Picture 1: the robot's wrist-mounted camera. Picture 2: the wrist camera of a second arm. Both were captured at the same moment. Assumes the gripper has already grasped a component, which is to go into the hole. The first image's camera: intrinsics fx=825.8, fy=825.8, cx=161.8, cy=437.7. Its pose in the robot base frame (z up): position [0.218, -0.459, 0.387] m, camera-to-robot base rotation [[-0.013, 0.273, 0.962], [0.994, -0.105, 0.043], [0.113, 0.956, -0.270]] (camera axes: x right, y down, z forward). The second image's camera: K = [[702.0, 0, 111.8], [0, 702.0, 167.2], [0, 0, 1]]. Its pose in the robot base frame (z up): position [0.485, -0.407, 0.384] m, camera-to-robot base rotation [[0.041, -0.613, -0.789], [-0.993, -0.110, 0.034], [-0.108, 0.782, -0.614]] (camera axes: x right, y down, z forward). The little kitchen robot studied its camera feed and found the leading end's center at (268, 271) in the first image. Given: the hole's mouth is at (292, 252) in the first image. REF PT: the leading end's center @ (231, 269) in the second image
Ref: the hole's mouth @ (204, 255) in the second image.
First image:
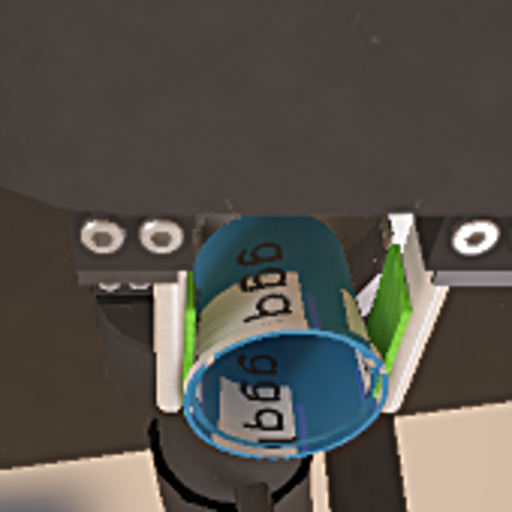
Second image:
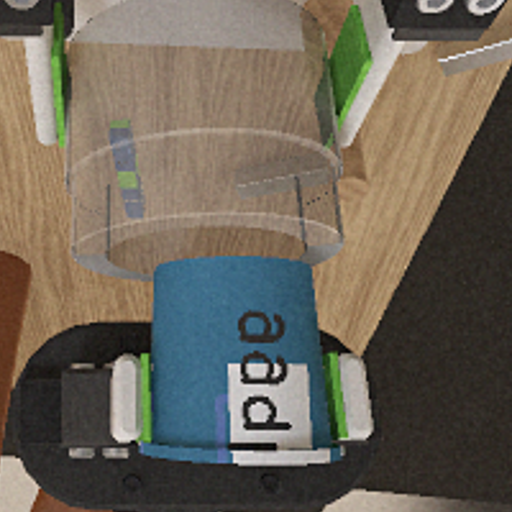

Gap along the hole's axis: 3.4 mm

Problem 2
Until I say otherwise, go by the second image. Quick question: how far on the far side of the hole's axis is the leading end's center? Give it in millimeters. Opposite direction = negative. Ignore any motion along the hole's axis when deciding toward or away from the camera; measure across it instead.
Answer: -1.0
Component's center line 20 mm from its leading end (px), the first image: (277, 345)

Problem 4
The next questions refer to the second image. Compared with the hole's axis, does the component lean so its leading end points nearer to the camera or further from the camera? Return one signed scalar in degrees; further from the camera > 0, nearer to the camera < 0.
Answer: -4

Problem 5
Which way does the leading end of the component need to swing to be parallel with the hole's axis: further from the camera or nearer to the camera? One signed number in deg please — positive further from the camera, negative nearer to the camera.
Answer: +4
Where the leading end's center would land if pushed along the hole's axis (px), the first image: (267, 259)
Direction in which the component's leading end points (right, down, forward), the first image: [-0.01, -0.80, 0.60]
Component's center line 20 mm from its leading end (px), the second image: (235, 377)

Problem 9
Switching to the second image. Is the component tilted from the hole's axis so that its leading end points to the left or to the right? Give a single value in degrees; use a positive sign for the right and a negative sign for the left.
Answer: +2
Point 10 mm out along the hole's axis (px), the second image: (207, 305)

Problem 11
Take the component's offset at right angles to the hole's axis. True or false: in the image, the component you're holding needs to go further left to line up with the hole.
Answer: True

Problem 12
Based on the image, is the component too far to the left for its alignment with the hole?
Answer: No
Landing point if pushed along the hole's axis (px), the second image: (230, 252)
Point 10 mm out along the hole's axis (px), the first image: (296, 290)

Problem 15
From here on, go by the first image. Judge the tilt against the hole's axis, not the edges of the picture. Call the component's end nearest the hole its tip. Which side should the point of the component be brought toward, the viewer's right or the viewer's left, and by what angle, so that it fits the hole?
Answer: The viewer's right, 2°
